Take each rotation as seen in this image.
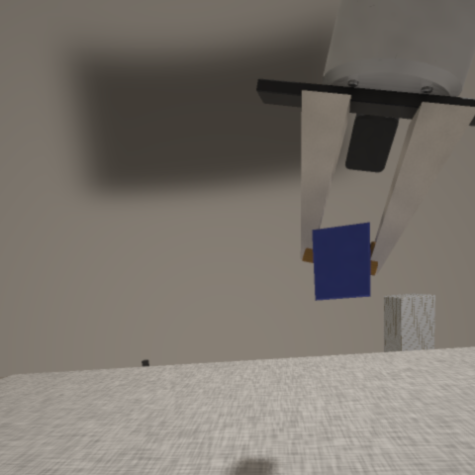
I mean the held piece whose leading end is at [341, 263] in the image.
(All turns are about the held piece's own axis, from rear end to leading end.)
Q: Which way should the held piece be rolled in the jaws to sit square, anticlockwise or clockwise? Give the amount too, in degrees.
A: 17° clockwise
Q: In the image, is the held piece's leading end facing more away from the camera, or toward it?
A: toward
